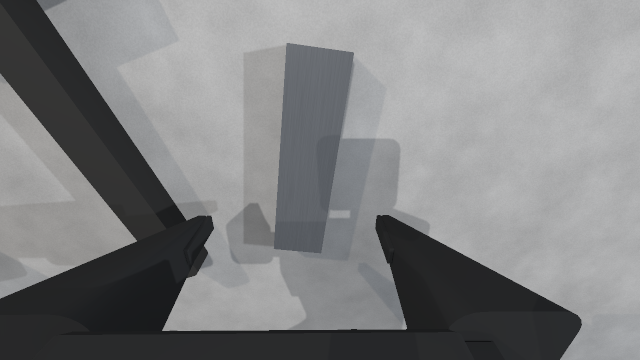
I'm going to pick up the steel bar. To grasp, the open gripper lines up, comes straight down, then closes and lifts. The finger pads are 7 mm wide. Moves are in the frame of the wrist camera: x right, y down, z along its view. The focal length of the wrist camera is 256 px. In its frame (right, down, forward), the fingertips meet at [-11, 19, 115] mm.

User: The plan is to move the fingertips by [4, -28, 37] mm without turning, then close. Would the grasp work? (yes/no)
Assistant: yes

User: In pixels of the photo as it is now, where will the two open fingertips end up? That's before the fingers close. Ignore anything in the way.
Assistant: [246, 163] and [369, 163]

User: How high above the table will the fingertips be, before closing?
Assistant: 7 mm
